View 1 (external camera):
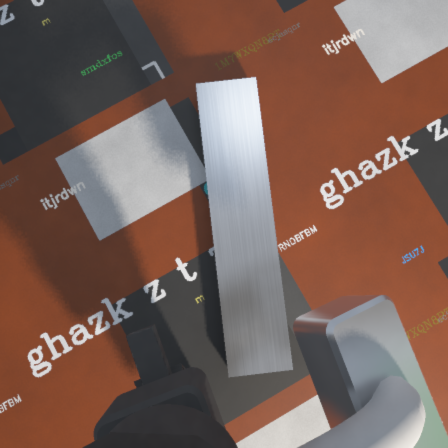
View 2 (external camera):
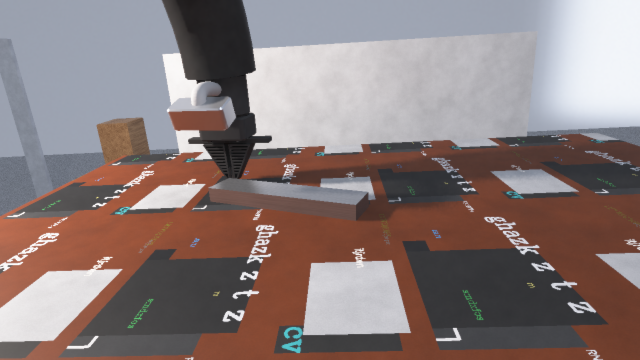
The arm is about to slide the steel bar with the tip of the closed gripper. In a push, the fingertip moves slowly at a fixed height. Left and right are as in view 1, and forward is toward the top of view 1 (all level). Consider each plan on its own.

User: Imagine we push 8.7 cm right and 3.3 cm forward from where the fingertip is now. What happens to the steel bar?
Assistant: It slides, and turns counterclockwise by about 35° (seen from above).

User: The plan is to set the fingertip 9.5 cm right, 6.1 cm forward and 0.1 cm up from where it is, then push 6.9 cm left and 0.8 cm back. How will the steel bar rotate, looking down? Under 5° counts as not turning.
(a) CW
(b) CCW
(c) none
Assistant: a

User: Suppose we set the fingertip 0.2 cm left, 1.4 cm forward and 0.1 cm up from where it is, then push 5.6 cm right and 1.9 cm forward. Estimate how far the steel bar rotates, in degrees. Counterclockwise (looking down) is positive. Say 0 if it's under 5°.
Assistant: 23

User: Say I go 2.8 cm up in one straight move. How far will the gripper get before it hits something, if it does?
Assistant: All the way

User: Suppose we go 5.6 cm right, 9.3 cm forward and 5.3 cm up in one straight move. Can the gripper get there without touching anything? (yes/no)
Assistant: yes
